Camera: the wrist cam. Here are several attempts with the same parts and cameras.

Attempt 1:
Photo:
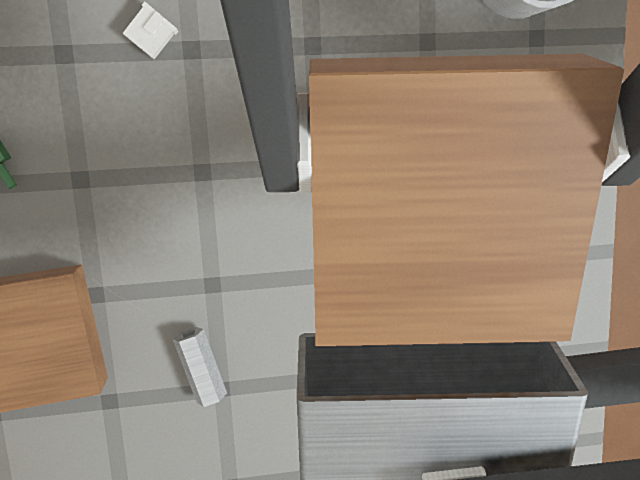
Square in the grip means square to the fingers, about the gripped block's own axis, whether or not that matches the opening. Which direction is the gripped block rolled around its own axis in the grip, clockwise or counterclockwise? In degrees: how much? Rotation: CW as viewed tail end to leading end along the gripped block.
0.0°

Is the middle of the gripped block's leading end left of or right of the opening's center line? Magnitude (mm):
0.0 mm

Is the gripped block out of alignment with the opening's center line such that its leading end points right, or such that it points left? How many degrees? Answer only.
0.0°

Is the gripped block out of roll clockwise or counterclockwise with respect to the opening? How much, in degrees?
0.0°

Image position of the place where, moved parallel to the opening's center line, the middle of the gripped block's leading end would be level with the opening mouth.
(432, 362)

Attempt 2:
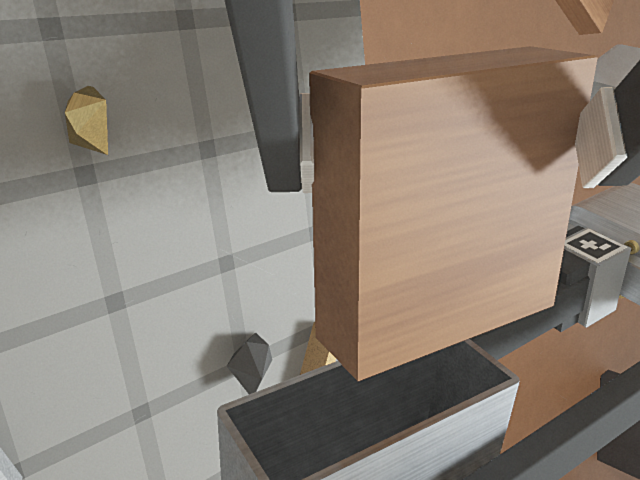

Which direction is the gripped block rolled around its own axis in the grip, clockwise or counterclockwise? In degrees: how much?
counterclockwise, 28.7°

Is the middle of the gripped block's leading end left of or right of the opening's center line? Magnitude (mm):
right, 11.8 mm

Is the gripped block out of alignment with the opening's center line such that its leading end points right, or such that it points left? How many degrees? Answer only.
right, 3.9°

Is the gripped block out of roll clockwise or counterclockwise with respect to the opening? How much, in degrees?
clockwise, 2.6°

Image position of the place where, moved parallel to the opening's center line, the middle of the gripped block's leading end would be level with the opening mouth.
(433, 356)
